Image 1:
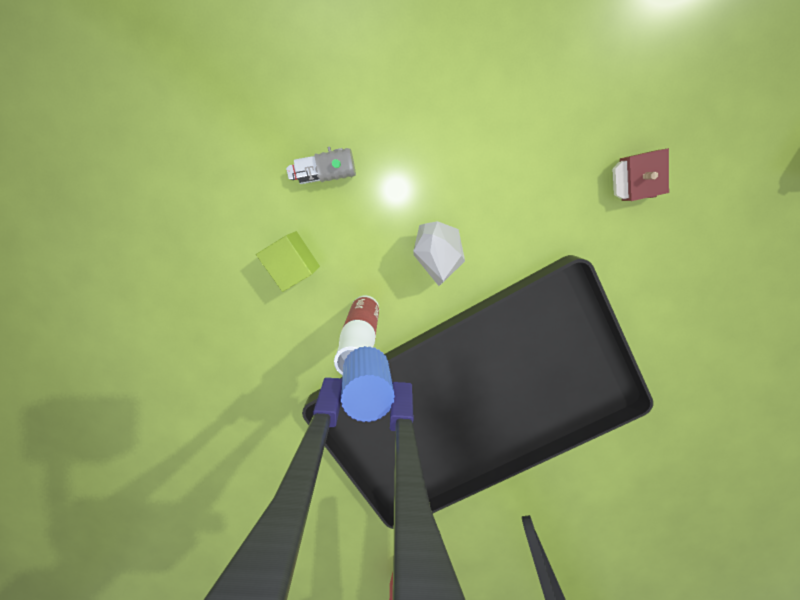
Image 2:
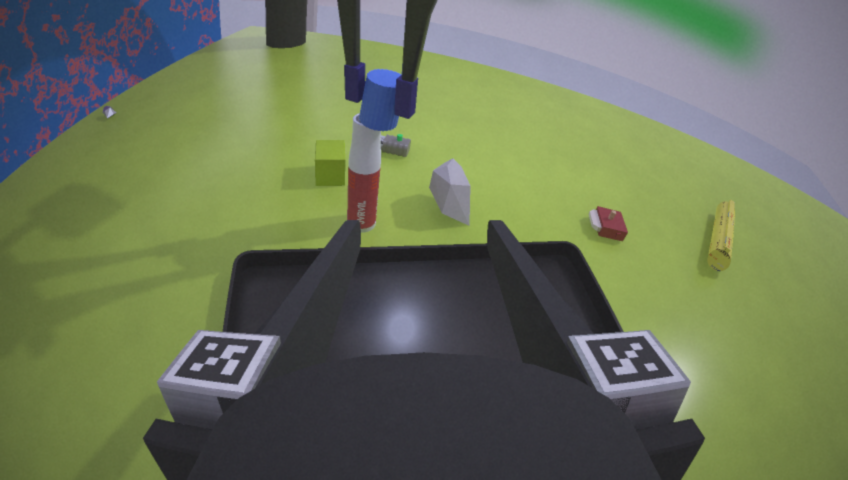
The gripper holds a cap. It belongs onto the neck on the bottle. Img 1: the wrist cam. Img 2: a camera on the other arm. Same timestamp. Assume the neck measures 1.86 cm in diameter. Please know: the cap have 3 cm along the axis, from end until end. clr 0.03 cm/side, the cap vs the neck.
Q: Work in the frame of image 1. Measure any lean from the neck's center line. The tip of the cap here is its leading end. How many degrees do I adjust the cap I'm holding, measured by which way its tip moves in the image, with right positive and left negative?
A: 6°

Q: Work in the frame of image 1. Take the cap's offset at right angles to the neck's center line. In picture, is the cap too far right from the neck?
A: Yes

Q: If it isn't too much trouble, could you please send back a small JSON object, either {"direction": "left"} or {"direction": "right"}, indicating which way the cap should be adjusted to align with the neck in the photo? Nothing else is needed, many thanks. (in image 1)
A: {"direction": "left"}
